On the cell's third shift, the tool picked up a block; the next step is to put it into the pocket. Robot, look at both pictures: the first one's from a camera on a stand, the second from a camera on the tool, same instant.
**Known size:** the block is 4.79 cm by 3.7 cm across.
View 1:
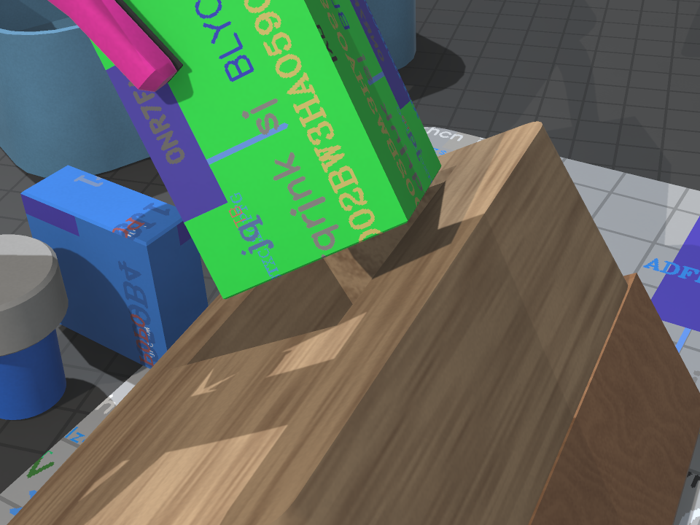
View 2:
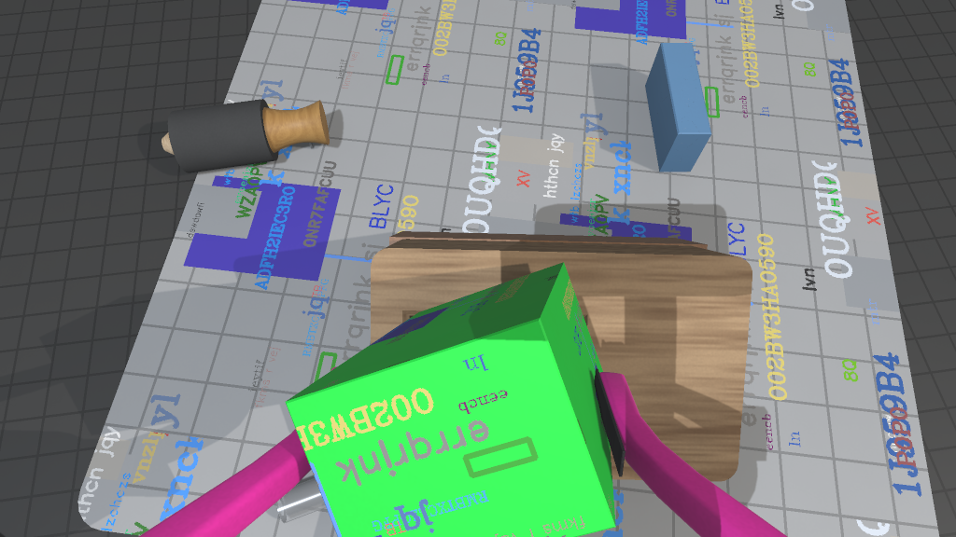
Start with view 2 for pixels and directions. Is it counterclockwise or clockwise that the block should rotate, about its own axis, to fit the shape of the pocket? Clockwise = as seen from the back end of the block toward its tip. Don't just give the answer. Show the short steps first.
Across its tip, its midline runs from [489, 287] to [530, 399]
Matched to the pocket, that would run from [511, 284] to [508, 401]
So it's rolled about 22° counterclockwise
=> Clockwise
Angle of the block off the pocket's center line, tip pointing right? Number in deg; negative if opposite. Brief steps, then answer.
Tip at [510, 343]
50 mm back along its center line: [481, 394]
If it were straight, that would be at [519, 395]
The difference has a component of 37.8 px left
At about 4.38 px/mm, that's 37.8 / 4.38 = 8.6 mm
Its back end leans asin(8.6 / 50) = 10° that way, so its tip points right
=> +10
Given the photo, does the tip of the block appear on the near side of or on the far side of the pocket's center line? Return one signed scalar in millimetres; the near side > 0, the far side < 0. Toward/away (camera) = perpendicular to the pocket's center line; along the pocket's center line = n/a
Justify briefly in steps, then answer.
View 2: tip at [510, 343], pocket at [493, 385]
View 1: tip at [342, 228], pocket at [314, 264]
Let g be the gap along the axis, d the offset away from view 2's camera, and s the offset to the right in view 2
s ≈ 6.8 mm
In view 2 it looks -12.4 mm out along the axis: 0.3 g + 0.95 d - 0.05 s = -12.4
In view 1 it looks 3.2 mm out along the axis: 0.96 g + 0.17 d - 0.24 s = 3.2
Solving: g = 7.7 mm, d = -15.1 mm
=> +15.1
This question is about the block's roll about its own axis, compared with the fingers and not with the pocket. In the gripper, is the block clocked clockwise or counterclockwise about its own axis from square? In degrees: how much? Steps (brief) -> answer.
Across its tip, its midline runs from [489, 287] to [530, 399]
Square in the fingers, that would run from [511, 284] to [508, 401]
So it's rolled about 22° counterclockwise
=> 22° counterclockwise
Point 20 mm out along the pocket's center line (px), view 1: [264, 186]
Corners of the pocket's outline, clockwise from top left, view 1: [301, 223], [446, 172], [333, 320], [176, 363]
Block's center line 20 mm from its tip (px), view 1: [297, 135]
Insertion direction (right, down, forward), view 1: [0.51, 0.81, 0.31]
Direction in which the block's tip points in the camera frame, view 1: [0.43, 0.89, 0.18]
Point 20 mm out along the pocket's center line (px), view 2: [494, 406]
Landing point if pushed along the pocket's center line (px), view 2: [509, 338]
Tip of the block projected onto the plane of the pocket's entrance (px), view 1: [361, 259]
